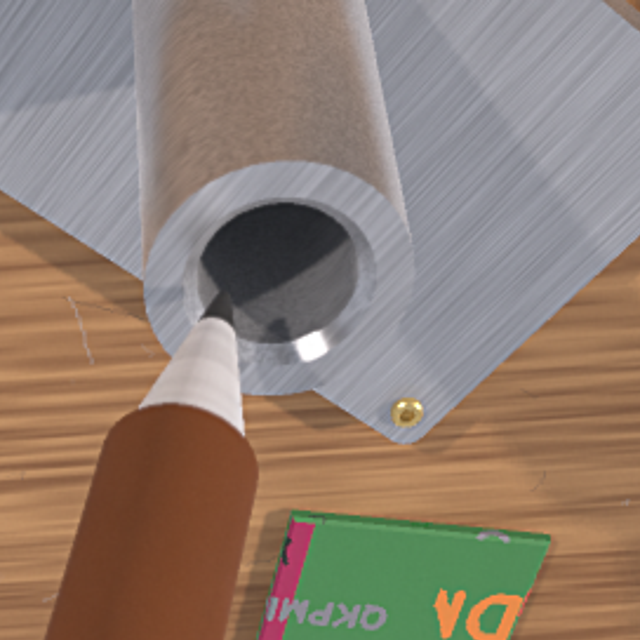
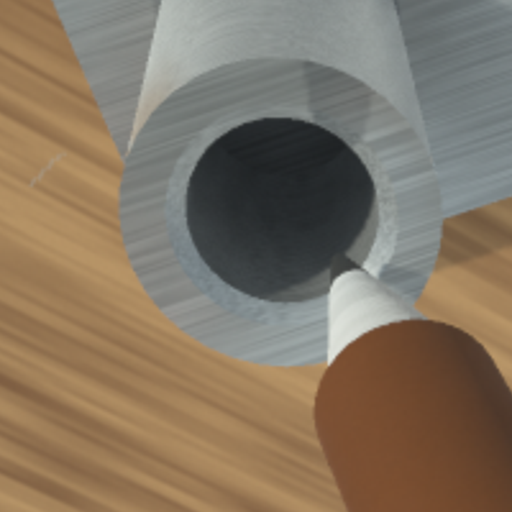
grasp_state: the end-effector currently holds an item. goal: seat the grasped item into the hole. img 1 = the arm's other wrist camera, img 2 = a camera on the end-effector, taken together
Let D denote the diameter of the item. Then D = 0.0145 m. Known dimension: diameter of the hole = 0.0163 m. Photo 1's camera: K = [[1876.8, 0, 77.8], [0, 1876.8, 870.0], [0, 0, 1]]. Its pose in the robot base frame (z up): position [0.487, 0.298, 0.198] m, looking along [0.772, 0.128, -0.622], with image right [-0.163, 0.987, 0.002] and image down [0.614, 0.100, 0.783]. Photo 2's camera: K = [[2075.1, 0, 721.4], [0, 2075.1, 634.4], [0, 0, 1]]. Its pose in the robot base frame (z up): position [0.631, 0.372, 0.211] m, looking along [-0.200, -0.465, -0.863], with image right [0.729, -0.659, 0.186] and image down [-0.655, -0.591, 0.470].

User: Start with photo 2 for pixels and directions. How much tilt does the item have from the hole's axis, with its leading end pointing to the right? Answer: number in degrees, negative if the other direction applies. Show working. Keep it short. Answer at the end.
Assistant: Leading end at (339, 261)
30 mm back along its center line: (420, 429)
If it were straight, that would be at (350, 391)
The difference has a component of 68.5 px to the right
At about 13.78 px/mm, that's 68.5 / 13.78 = 5.0 mm
Its back end leans asin(5.0 / 30) = 10° that way, so its leading end points to the left
Final answer: -10
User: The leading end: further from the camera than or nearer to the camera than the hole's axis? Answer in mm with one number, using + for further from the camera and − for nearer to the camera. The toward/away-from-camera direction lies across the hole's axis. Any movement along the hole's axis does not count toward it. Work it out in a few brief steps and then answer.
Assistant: Photo 2: leading end at (339, 261), hole at (283, 217)
Photo 1: leading end at (223, 297), hole at (278, 284)
Let g be the gap along the axis, d the offset away from photo 2's camera, and s the offset to the right in photo 2
s ≈ 4.5 mm
In photo 2 it looks 3.5 mm out along the axis: 0.29 g + 0.96 d - 0.04 s = 3.5
In photo 1 it looks 0.3 mm out along the axis: 0.57 g - 0.74 d + 0.36 s = 0.3
Solving: g = 1.9 mm, d = 3.3 mm
Final answer: +3.3
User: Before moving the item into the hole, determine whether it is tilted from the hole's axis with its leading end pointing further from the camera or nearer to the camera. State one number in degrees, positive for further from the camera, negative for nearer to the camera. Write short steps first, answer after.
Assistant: Leading end at (339, 261)
30 mm back along its center line: (420, 429)
If it were straight, that would be at (350, 391)
The difference has a component of 43.0 px further from the camera
At about 12.7 px/mm, that's 43.0 / 12.7 = 3.4 mm
Its back end leans asin(3.4 / 30) = 7° that way, so its leading end points nearer to the camera
Final answer: -7
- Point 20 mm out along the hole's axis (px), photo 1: (293, 411)
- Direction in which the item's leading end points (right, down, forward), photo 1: [0.20, -0.77, 0.61]
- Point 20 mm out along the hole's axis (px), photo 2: (284, 294)
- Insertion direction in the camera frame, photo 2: [-0.19, -0.47, 0.86]
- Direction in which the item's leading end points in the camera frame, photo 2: [-0.34, -0.55, 0.76]
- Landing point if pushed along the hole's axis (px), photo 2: (338, 253)
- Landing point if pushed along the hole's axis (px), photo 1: (222, 284)
